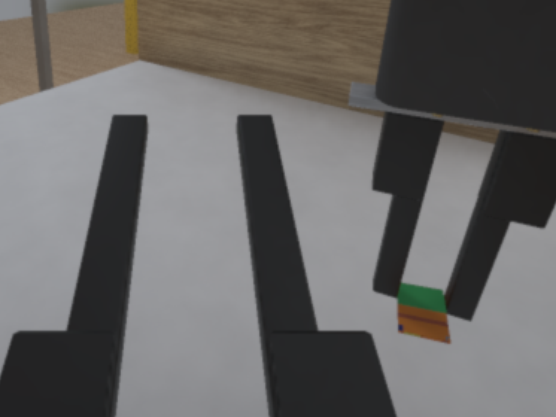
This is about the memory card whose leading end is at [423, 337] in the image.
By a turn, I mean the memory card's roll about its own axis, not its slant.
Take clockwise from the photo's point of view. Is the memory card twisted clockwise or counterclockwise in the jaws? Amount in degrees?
counterclockwise, 10 degrees
